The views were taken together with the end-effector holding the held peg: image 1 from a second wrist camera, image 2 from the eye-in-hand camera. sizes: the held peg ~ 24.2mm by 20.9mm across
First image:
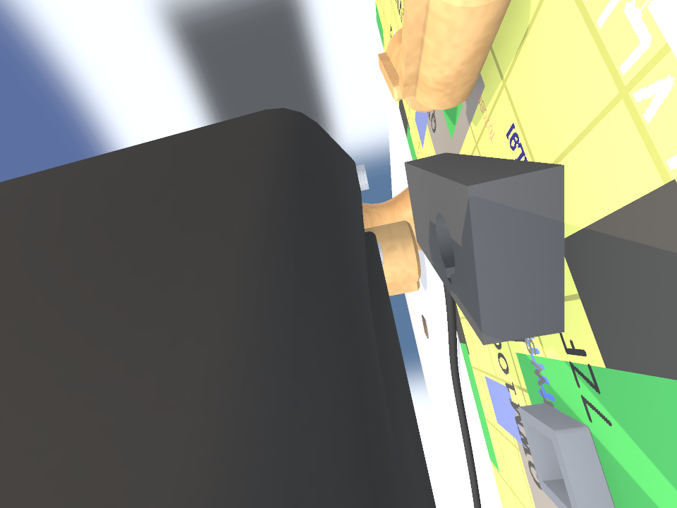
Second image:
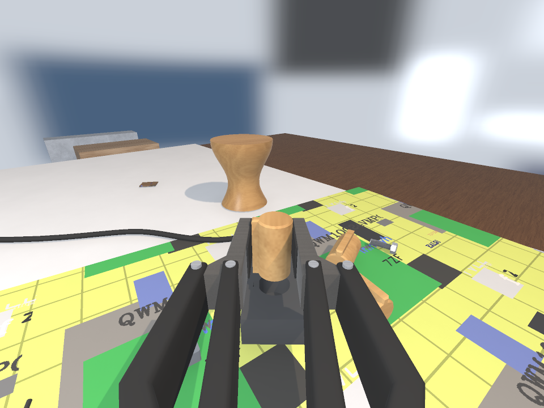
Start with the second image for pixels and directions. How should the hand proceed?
It's lined up and straight, so guide it straight in.
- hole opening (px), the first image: [444, 244]
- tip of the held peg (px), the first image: [413, 250]
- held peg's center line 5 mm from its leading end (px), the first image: [399, 253]
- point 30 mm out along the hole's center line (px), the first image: [356, 261]
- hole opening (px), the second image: [274, 283]
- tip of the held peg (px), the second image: [274, 271]
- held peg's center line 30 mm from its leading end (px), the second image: [274, 231]
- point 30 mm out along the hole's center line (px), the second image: [274, 245]
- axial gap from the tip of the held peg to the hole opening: 10.2 mm
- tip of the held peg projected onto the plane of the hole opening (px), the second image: [274, 283]
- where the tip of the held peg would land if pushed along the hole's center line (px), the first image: [444, 244]
